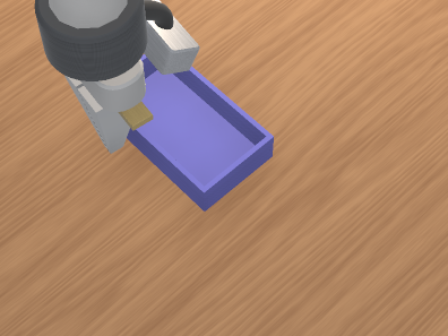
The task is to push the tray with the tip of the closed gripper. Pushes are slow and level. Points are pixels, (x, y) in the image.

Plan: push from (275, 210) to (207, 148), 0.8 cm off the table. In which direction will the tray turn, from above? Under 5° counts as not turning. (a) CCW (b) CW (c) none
c
